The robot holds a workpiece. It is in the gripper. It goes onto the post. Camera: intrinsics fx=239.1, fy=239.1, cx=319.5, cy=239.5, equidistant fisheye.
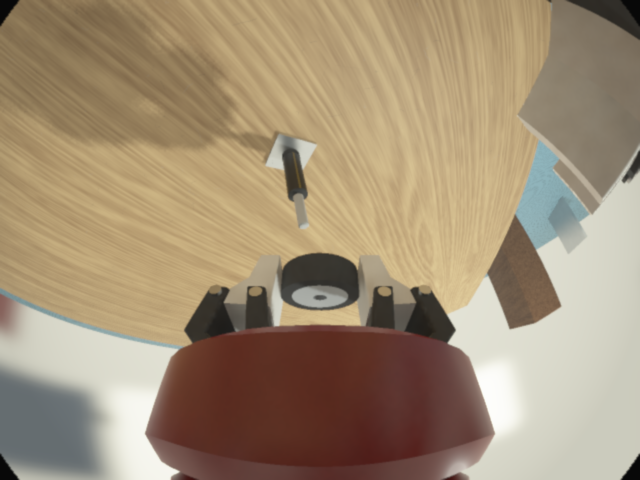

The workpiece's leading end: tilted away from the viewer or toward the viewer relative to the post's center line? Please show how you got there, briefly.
If it were straight, the workpiece would be seen about 66° from end-on
It's seen about 61° from end-on
Its rear end leans 66 - 61 = 5° toward the viewer, so its leading end points away from the viewer
Final answer: away
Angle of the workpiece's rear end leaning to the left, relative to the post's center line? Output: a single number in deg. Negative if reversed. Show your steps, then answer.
Leading end at (319, 272)
10 mm back along its center line: (319, 292)
If it were straight, that would be at (324, 292)
The difference has a component of 4.3 px to the left
At about 2.35 px/mm, that's 4.3 / 2.35 = 1.8 mm
Its rear end leans asin(1.8 / 10) = 10° that way, so its leading end points to the right
Final answer: 10
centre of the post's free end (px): (303, 226)
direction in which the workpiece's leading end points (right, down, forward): [0.00, -0.80, 0.59]
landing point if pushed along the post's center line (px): (310, 227)
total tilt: 12°
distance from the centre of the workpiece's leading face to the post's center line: 3.7 mm
